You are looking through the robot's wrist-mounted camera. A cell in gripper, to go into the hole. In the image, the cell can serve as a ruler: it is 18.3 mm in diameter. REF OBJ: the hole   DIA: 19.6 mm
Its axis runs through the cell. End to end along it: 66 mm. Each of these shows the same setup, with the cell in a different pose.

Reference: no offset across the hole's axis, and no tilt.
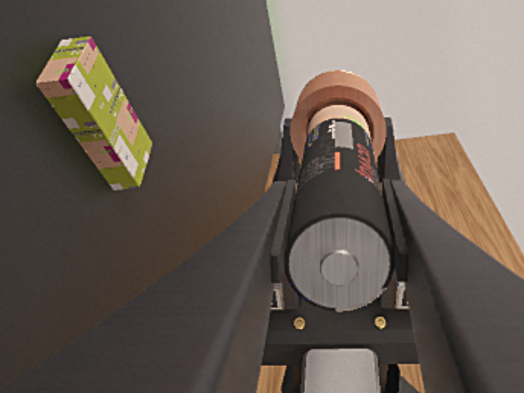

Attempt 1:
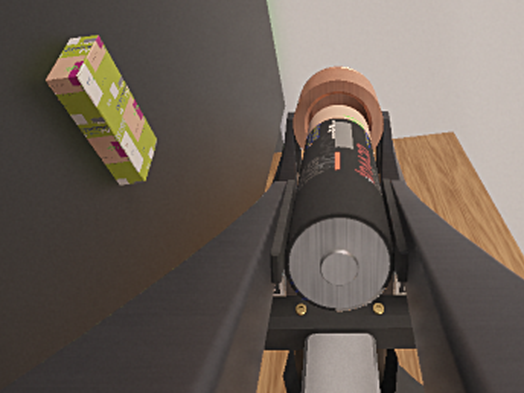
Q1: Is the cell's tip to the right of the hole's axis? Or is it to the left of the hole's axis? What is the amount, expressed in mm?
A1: 0.0 mm
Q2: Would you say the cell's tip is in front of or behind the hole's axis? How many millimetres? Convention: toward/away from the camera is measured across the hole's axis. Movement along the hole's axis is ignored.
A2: 0.4 mm in front
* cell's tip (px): [338, 134]

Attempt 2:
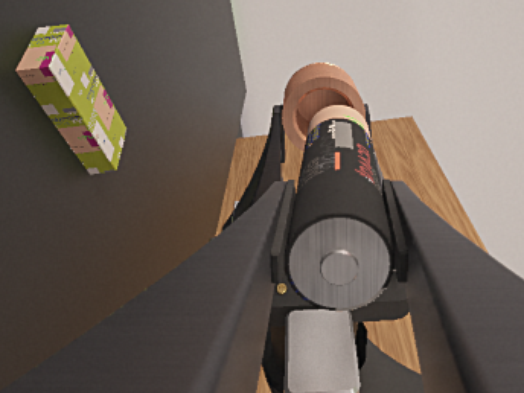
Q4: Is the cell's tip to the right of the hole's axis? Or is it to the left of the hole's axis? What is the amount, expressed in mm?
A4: 3.3 mm right
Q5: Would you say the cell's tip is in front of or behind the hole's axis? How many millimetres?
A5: 2.1 mm in front
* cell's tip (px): [338, 134]

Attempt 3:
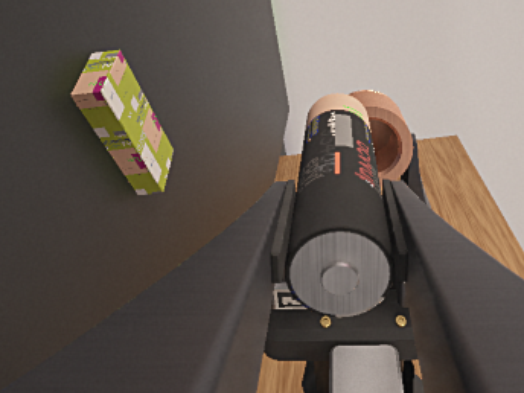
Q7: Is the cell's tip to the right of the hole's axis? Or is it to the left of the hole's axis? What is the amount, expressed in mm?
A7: 9.2 mm left
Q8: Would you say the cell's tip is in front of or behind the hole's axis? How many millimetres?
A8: 15.2 mm in front
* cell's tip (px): [337, 122]
